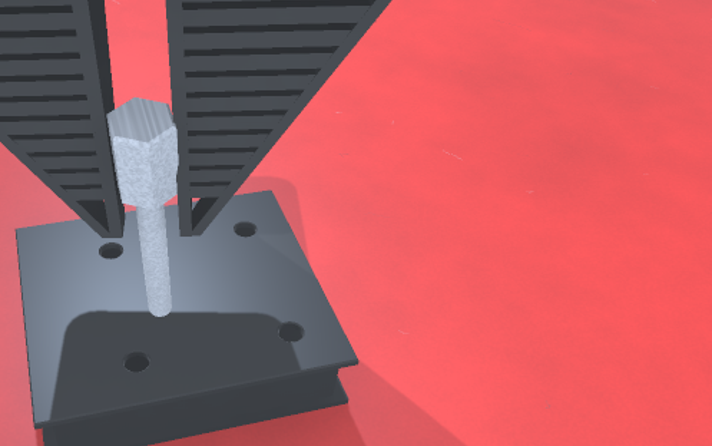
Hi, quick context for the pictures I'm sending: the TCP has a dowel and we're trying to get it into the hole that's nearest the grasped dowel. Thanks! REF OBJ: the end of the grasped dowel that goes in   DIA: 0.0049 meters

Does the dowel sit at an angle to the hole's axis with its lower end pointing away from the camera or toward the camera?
Away
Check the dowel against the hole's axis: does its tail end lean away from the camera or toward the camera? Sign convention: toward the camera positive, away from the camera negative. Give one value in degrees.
11
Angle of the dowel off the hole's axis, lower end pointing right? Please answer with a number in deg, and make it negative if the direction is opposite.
1
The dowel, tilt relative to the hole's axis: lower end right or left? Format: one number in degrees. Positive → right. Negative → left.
1
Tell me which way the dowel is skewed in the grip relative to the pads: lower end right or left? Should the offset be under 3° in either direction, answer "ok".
ok
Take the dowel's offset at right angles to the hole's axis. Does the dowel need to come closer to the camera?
No.
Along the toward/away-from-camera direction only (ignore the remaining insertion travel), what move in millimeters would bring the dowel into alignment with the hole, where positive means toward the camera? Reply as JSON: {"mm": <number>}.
{"mm": -1}
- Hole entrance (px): (136, 360)
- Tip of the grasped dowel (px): (160, 306)
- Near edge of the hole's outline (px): (137, 371)
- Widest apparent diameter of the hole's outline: 26 px
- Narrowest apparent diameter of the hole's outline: 20 px
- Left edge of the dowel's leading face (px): (148, 308)
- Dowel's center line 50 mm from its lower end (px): (141, 126)
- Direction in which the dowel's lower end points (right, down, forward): [0.00, 0.53, 0.85]
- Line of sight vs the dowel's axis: 33°
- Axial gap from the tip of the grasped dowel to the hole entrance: 18 mm
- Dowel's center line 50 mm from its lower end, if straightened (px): (145, 88)
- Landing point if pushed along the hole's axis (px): (163, 361)
